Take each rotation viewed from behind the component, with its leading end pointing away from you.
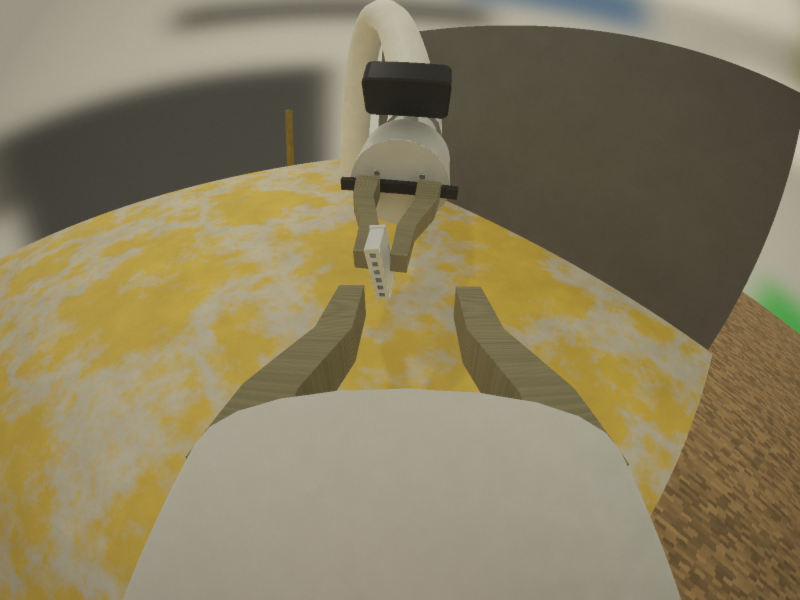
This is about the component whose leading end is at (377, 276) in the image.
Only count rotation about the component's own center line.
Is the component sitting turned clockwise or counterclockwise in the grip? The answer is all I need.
clockwise
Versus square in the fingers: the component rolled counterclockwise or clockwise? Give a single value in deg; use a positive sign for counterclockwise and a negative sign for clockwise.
-9
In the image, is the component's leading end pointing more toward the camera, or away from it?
toward
